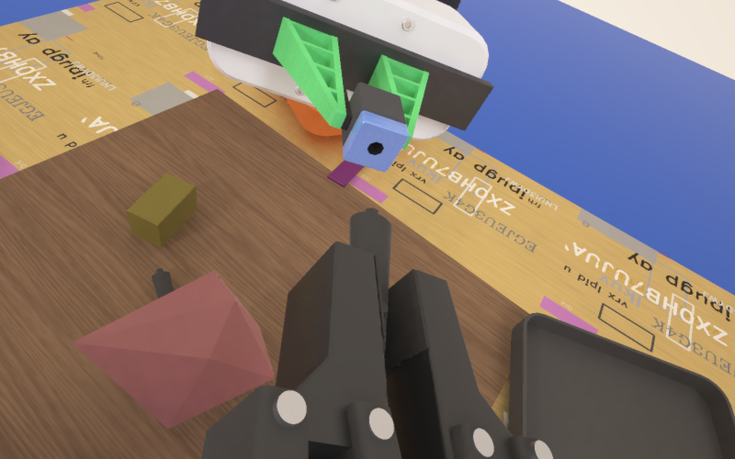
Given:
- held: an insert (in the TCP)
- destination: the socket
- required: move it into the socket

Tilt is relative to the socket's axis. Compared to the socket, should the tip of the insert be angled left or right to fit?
Left.
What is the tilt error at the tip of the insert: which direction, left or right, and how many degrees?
Right, 5°
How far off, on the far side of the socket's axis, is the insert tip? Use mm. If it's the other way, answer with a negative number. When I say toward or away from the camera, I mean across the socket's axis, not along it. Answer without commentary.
-1.0
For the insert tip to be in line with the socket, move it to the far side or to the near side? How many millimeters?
far side, 1.0 mm
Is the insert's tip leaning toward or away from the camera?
It's leaning away from the camera.
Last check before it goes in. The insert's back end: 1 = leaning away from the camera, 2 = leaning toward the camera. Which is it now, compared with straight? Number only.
2
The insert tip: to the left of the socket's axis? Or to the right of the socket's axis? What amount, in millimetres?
left, 3.6 mm
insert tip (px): [371, 213]
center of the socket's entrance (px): [375, 148]
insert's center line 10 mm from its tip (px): [370, 240]
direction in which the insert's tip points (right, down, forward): [0.10, -0.75, 0.65]
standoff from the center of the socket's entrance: 28.7 mm
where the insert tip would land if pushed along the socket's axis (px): [364, 147]
